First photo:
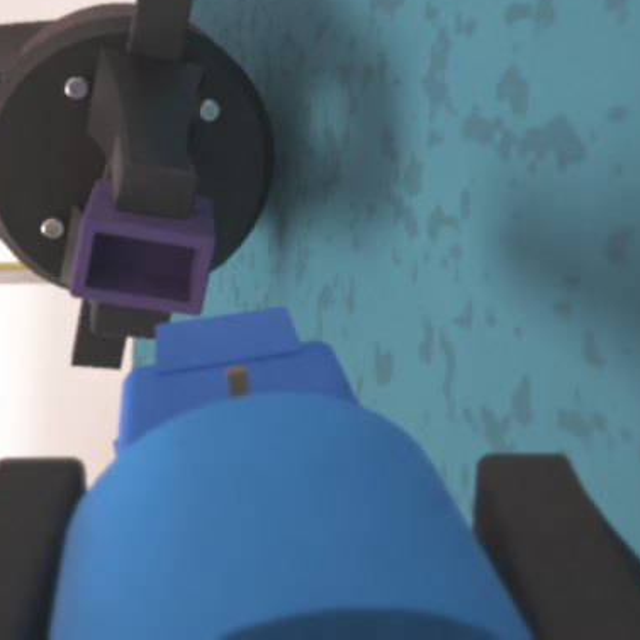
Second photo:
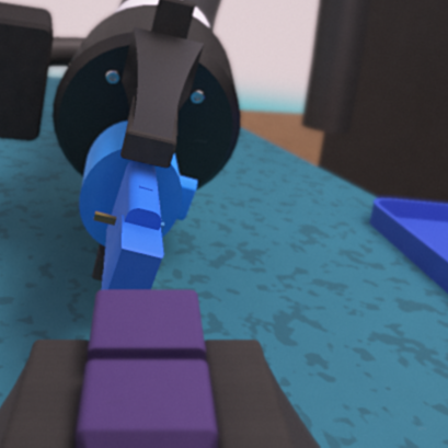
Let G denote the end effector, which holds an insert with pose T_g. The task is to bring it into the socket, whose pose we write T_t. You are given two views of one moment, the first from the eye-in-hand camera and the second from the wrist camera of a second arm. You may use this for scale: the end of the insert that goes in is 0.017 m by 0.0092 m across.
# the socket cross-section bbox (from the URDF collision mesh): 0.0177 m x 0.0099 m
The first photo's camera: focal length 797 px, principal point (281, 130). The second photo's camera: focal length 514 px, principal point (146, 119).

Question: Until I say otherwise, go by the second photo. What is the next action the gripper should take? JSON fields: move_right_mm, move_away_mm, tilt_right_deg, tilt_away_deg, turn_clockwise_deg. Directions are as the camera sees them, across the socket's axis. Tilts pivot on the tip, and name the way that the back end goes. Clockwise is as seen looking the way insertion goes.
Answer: {"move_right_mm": 3.0, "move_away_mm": -11.7, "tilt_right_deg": 2, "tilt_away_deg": -2, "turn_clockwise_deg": 17}
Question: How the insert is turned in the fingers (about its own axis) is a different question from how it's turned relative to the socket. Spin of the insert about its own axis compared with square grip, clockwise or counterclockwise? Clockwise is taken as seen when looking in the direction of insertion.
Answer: Counterclockwise
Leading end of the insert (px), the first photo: (224, 345)
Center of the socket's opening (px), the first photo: (142, 268)
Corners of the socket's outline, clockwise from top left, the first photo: (94, 231), (201, 248), (189, 303), (84, 287)
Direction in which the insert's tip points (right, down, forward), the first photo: [-0.15, -0.19, 0.97]
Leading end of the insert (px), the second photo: (131, 285)
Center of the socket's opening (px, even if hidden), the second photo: (146, 349)
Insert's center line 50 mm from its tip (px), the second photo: (130, 182)
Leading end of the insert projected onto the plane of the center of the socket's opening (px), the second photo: (125, 407)
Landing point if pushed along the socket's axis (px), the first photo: (215, 260)
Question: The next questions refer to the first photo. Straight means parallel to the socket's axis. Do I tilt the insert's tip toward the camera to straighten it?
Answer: Yes.
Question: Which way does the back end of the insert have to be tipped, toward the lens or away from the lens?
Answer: Away from the lens
